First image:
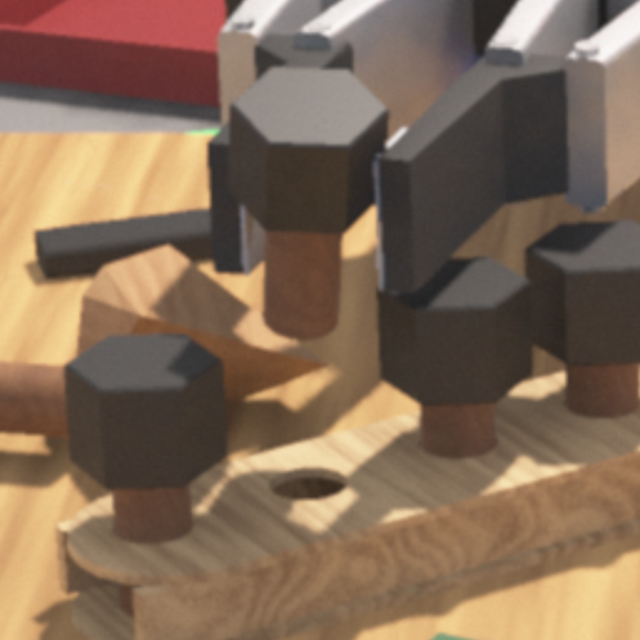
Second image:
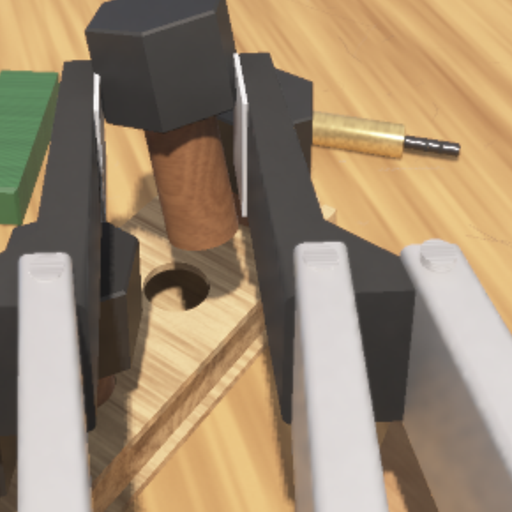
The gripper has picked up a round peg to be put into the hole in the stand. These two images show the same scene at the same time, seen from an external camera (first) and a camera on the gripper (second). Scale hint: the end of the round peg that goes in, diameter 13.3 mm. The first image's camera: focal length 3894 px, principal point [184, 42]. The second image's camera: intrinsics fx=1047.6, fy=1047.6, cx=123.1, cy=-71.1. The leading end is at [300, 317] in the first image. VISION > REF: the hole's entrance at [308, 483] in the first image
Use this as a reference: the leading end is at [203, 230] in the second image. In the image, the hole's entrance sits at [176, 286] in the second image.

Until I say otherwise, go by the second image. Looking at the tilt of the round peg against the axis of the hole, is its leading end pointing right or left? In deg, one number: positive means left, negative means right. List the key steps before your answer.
Leading end at [203, 230]
30 mm back along its center line: [170, 80]
If it were straight, that would be at [200, 94]
The difference has a component of 29.5 px left
At about 5.74 px/mm, that's 29.5 / 5.74 = 5.1 mm
Its top leans asin(5.1 / 30) = 10° that way, so its leading end points right
Answer: -10

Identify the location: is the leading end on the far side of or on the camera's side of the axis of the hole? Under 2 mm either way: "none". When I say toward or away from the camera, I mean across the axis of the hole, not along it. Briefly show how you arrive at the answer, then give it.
The second image: leading end at [203, 230], hole at [176, 286]
The first image: leading end at [300, 317], hole at [308, 483]
Let g be the gap along the axis, d the offset away from the second image's camera, and s the offset to the right in the second image
s ≈ 5.5 mm
In the second image it looks 9.6 mm out along the axis: 0.71 g + 0.7 d - 0.01 s = 9.6
In the first image it looks 28.5 mm out along the axis: 0.91 g - 0.38 d + 0.17 s = 28.5
Solving: g = 25.3 mm, d = -11.9 mm
Answer: camera's side

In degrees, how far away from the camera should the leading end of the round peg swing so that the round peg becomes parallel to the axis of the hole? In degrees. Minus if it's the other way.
+12

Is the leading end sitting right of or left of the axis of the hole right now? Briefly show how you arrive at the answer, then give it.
Leading end at [203, 230], hole at [176, 286]
Gap along the axis ≈ 25.4 mm
Pushed straight in, it lands at [205, 331]
Its miss has a component of 27.4 px right
Scale that way ≈ 5.02 px/mm
Offset = 27.4 / 5.02 = 5.5 mm
Answer: right
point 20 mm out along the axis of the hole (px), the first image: [303, 376]
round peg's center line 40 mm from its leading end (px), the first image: [308, 125]
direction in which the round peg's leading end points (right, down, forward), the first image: [-0.02, 0.84, 0.55]
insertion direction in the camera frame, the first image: [0.05, 0.95, 0.32]
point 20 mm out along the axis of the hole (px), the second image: [173, 209]
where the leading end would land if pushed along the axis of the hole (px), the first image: [306, 451]

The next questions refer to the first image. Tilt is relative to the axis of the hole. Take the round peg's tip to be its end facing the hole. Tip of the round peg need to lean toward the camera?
Yes
